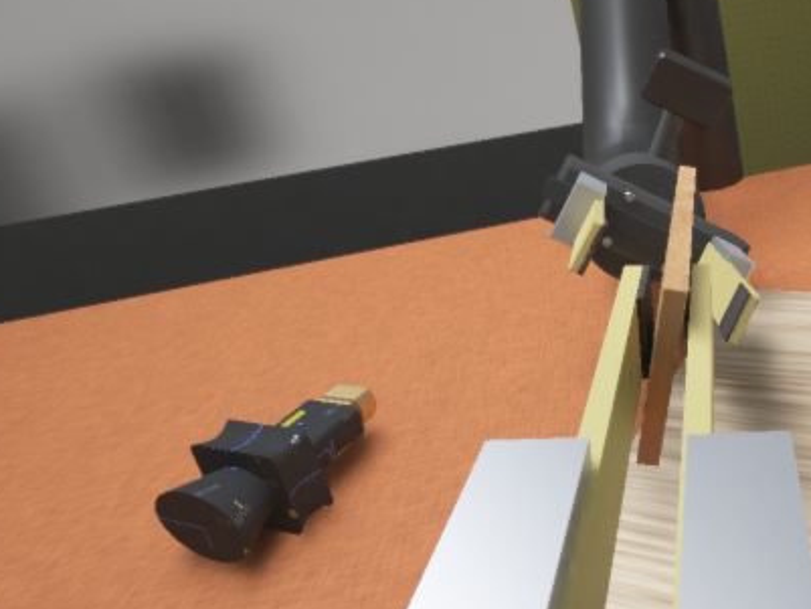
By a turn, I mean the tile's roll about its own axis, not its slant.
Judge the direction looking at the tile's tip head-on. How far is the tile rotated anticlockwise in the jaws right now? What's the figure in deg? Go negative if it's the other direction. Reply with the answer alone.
11
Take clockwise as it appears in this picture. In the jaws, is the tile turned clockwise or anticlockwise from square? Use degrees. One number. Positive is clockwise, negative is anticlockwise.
11
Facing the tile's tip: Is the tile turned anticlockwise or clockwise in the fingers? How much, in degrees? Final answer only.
11 degrees anticlockwise
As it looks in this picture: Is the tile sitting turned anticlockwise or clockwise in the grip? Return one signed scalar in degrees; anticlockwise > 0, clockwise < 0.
-11
